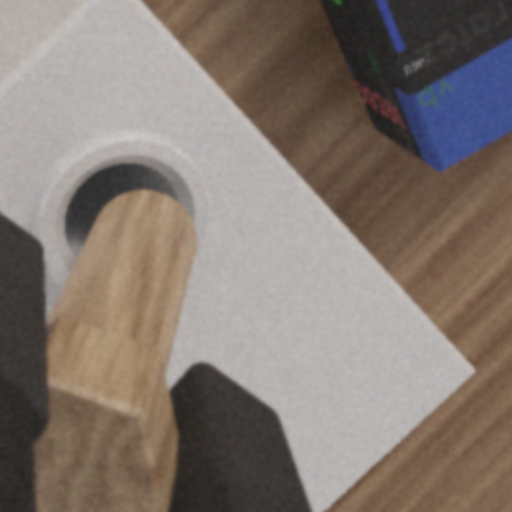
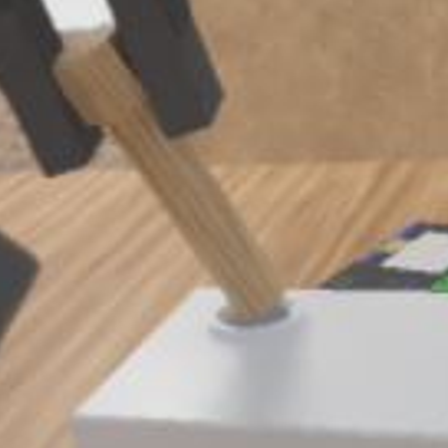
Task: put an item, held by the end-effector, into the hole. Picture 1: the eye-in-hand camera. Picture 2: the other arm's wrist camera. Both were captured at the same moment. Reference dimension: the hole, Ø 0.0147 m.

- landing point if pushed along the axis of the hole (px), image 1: [137, 232]
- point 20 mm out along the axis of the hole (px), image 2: [243, 224]
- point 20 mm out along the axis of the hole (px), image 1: [182, 289]
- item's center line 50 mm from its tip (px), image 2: [133, 113]
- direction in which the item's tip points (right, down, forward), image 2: [0.53, 0.73, 0.44]
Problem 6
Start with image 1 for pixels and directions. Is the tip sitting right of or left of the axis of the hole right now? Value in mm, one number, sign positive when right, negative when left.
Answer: 1.5
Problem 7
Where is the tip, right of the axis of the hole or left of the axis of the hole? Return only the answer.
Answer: right
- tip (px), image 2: [262, 299]
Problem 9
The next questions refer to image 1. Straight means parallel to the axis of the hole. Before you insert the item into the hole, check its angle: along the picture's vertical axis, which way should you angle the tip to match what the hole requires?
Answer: Up
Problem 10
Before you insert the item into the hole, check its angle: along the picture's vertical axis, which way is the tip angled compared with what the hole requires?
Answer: Down
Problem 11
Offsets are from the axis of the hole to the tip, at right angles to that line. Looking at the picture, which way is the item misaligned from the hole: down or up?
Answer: Down
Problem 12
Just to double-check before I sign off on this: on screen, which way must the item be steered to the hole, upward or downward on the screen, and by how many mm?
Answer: Upward, 1.2 mm
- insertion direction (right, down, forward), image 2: [0.13, 0.90, 0.41]
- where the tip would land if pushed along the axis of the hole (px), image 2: [263, 310]
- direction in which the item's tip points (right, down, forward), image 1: [0.18, -0.25, 0.95]
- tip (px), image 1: [144, 240]
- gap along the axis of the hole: 2.8 mm
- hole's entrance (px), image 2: [255, 311]
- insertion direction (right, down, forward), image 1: [-0.24, -0.34, 0.91]
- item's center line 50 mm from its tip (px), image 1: [87, 397]
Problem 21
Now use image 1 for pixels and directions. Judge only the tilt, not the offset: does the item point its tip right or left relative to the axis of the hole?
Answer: right
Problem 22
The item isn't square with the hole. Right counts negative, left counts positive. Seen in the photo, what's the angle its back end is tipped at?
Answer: 24°
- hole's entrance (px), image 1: [126, 223]
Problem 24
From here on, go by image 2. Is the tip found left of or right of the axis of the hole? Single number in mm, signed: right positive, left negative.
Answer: 1.9
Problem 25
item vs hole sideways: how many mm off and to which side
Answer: 1.9 mm, right
